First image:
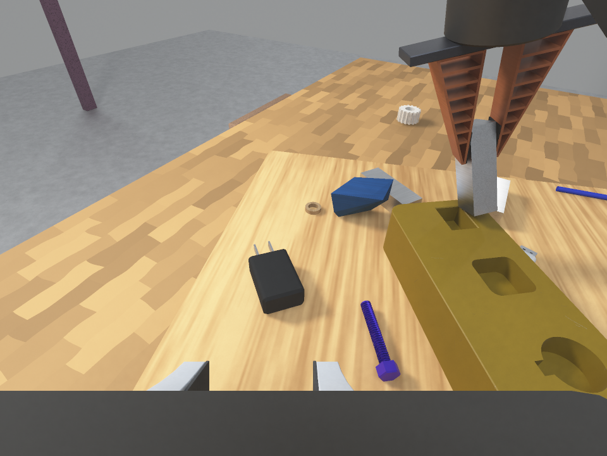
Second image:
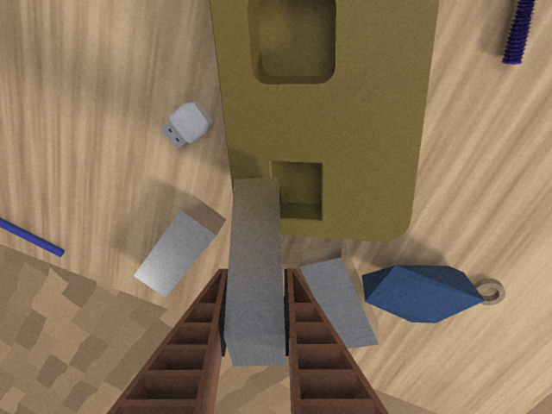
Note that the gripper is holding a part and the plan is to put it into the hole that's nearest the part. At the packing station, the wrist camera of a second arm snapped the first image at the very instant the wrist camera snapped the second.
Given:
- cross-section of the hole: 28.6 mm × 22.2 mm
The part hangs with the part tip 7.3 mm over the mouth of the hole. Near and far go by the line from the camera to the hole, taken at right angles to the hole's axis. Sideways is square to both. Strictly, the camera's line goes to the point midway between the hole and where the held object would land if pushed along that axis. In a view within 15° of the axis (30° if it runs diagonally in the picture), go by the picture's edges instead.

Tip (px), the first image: (476, 208)
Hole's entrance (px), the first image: (456, 217)
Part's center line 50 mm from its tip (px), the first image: (474, 147)
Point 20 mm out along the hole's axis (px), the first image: (464, 197)
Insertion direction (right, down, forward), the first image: [-0.03, 0.76, 0.65]
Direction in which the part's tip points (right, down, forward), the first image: [0.23, 0.90, 0.38]
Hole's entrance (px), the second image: (296, 192)
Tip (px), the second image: (258, 198)
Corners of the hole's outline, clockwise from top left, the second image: (270, 161), (321, 163), (321, 221), (274, 218)
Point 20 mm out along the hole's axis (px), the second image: (288, 214)
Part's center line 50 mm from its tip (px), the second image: (257, 300)
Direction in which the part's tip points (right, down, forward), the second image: [-0.02, -0.75, 0.67]
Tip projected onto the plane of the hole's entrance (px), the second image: (262, 191)
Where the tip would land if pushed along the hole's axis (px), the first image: (473, 215)
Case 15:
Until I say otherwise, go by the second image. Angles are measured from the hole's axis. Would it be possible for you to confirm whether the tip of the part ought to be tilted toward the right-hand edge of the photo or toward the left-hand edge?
It ought to be tilted toward the right-hand edge.
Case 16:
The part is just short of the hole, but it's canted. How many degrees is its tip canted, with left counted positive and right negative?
+19°
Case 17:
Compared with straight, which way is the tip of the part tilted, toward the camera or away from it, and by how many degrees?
Toward the camera, 13°
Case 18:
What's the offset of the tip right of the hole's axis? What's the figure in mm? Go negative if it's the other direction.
-14.4
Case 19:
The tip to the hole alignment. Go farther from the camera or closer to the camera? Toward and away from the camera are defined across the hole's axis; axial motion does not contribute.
Closer
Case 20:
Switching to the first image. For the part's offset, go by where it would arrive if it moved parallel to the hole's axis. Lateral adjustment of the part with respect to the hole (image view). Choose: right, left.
Left
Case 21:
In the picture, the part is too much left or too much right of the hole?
Too much right
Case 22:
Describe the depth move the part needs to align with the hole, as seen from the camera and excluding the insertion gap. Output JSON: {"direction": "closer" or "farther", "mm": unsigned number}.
{"direction": "closer", "mm": 10.8}
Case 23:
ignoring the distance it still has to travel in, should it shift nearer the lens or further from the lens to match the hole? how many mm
nearer the lens, 10.8 mm
